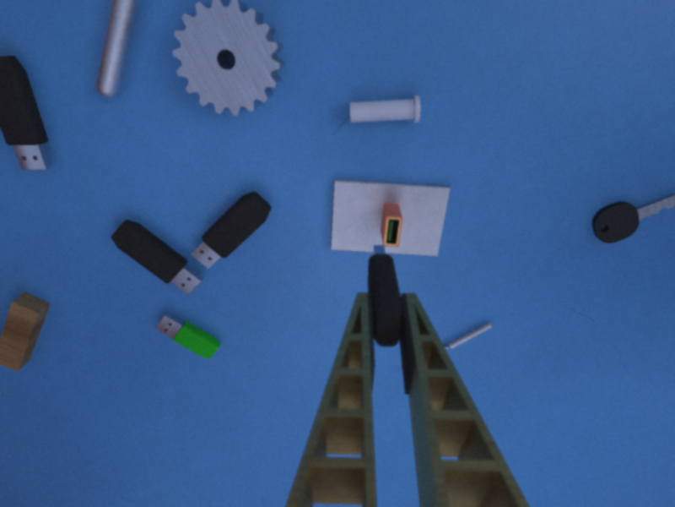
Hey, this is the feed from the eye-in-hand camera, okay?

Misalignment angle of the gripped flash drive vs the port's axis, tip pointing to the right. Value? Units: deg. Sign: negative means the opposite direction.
0.0
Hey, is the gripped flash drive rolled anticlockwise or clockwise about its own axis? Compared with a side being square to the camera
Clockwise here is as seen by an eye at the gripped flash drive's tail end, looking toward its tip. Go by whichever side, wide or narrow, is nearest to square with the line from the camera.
Clockwise
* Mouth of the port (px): x=392, y=231
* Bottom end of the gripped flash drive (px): x=378, y=257
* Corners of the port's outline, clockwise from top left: x=388, y=218, x=399, y=219, x=396, y=244, x=385, y=243
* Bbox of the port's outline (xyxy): [385, 218, 399, 244]
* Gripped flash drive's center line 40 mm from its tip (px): x=385, y=315
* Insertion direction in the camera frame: [0.03, -0.46, 0.89]
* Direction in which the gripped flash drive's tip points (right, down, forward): [0.03, -0.46, 0.89]
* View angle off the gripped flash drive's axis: 28.0°
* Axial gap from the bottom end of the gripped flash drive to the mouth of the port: 23.8 mm
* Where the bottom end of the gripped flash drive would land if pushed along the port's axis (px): x=375, y=233
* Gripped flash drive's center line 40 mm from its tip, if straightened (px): x=385, y=315
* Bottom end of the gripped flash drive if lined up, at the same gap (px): x=398, y=255
